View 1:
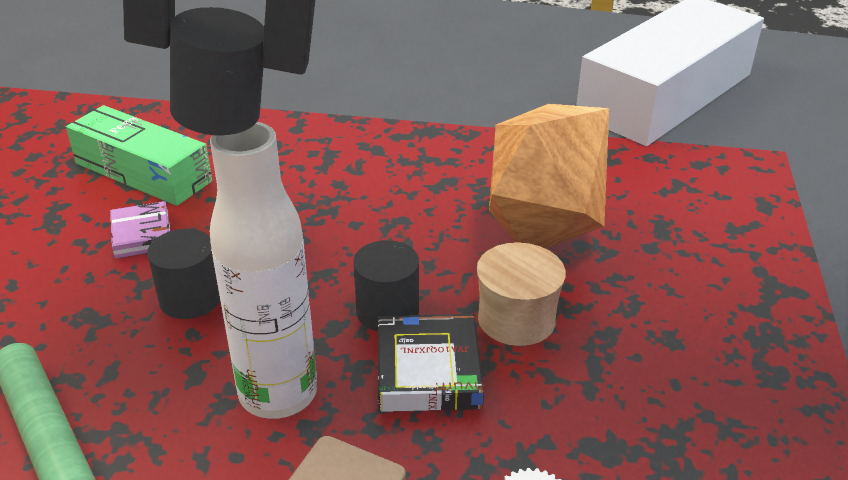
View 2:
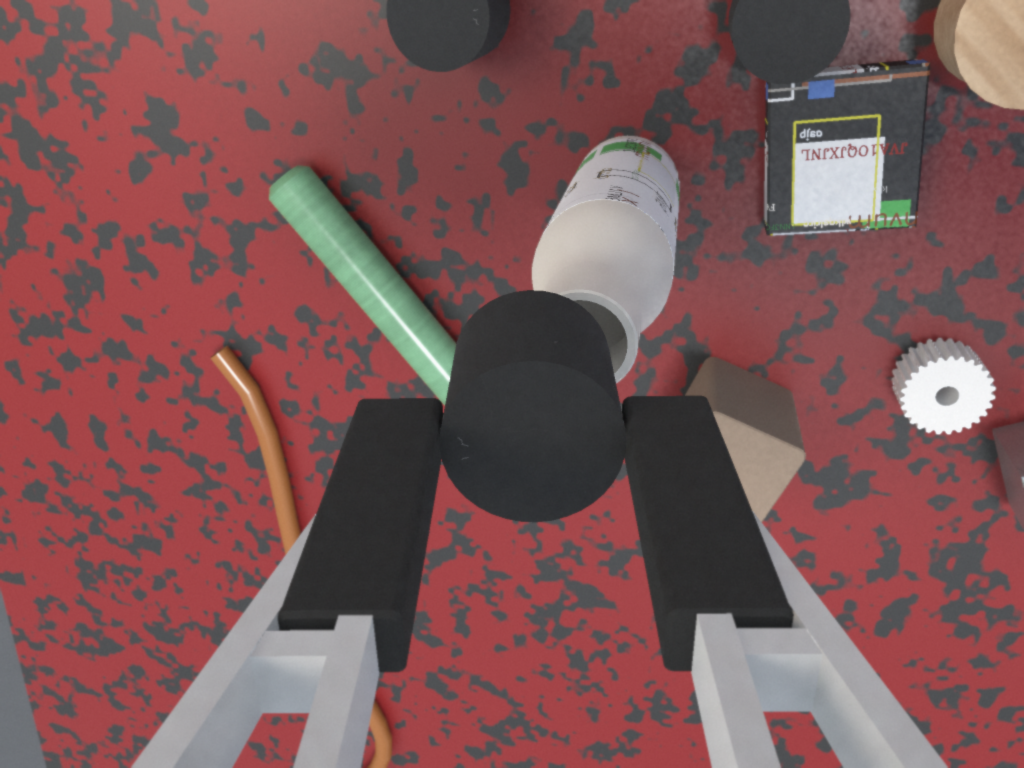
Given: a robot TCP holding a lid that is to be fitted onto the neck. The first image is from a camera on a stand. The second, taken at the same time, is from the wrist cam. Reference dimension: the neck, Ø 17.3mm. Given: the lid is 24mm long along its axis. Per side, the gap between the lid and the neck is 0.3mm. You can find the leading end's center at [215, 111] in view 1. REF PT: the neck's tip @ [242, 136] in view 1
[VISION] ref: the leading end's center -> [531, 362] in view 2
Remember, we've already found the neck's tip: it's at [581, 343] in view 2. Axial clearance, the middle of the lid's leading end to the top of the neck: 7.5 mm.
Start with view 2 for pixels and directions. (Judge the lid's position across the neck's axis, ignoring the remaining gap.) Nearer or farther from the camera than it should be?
farther

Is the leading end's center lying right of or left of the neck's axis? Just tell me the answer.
Left

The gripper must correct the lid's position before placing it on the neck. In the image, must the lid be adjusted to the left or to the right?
To the right

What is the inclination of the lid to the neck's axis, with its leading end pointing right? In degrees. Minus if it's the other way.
-9.6

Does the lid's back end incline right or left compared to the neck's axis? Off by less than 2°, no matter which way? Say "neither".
Right

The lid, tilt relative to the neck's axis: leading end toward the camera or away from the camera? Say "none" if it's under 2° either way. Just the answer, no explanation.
Away

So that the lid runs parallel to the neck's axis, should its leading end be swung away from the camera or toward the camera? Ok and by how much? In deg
2.9° toward
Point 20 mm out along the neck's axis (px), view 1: [233, 68]
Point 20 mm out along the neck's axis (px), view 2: [563, 404]
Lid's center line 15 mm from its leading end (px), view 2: [532, 411]
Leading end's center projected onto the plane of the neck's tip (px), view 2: [540, 341]
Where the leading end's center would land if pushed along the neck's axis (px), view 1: [219, 136]
